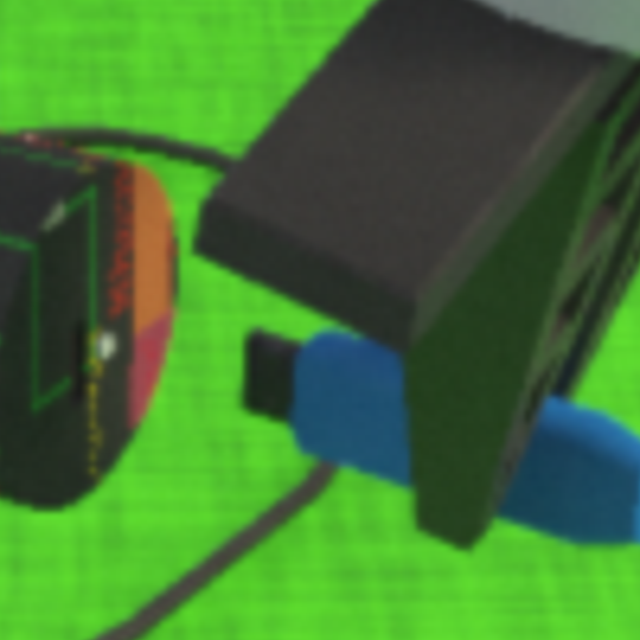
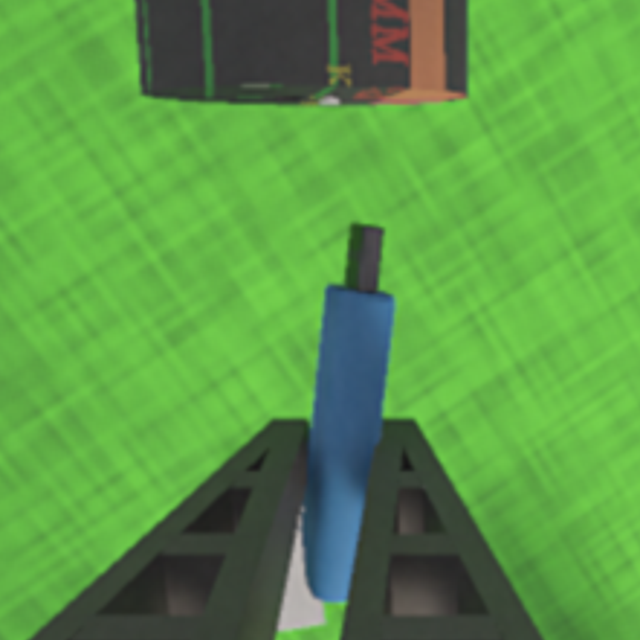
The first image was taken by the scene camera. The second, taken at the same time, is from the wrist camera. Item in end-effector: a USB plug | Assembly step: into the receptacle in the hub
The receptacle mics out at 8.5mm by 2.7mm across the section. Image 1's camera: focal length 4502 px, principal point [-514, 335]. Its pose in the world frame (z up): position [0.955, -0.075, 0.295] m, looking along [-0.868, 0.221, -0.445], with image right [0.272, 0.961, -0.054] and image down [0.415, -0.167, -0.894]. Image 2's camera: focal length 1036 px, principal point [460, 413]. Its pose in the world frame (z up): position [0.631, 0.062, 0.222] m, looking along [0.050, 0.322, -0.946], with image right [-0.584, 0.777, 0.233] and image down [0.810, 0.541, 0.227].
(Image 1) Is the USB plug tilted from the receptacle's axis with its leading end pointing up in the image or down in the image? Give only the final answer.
Up

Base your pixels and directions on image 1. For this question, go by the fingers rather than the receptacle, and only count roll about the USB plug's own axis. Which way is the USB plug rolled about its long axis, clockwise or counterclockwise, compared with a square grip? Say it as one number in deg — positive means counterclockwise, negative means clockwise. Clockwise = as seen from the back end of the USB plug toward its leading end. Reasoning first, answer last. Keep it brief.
Across its leading end, its midline runs from [246, 411] to [250, 326]
Square in the fingers, that would run from [255, 405] to [242, 332]
So it's rolled about 18° clockwise
Answer: -18

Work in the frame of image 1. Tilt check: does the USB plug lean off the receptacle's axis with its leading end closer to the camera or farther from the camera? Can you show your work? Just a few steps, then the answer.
Leading end at [248, 369]
30 mm back along its center line: [537, 462]
If it were straight, that would be at [561, 451]
The difference has a component of 16.9 px closer to the camera
At about 4.32 px/mm, that's 16.9 / 4.32 = 3.9 mm
Its back end leans asin(3.9 / 30) = 7° that way, so its leading end points farther from the camera
Answer: Farther

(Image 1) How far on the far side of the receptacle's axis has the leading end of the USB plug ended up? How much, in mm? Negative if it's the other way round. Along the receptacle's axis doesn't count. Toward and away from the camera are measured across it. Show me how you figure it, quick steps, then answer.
Image 1: leading end at [248, 369], receptacle at [78, 363]
Image 2: leading end at [367, 224], receptacle at [288, 98]
Let g be the gap along the axis, d the offset away from image 1's camera, and s the offset downward in image 1
s ≈ -3.5 mm
In image 1 it looks 14.6 mm out along the axis: 0.89 g + 0.45 d = 14.6
In image 2 it looks 7.8 mm across the axis (right is positive): 0.82 d - 0.57 s = 7.8
Solving: g = 12.8 mm, d = 7.1 mm
Answer: 7.1
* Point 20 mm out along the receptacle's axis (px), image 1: [278, 417]
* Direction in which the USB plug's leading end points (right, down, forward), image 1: [-0.70, -0.26, 0.66]
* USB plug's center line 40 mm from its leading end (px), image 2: [328, 579]
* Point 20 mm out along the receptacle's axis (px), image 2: [296, 294]
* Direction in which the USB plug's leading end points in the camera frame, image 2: [0.13, -0.98, -0.18]
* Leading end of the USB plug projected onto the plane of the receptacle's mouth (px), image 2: [364, 99]
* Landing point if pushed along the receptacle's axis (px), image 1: [123, 335]

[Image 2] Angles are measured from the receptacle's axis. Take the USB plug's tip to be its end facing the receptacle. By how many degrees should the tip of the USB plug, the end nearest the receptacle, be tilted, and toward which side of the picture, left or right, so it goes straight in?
8° to the left

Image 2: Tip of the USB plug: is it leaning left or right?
Right.
